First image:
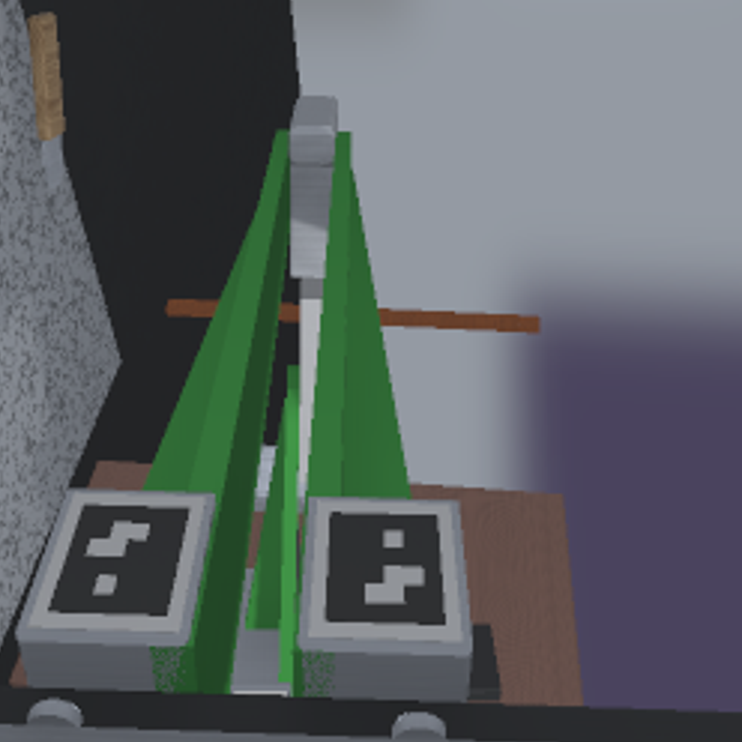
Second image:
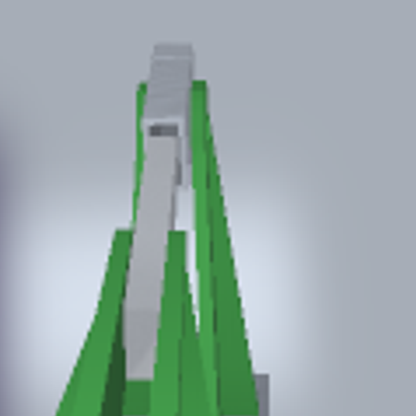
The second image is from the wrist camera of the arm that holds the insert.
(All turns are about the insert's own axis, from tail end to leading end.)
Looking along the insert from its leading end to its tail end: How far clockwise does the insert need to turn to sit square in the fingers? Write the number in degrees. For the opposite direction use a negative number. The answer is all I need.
0

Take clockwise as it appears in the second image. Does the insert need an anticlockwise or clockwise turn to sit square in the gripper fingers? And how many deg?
0°
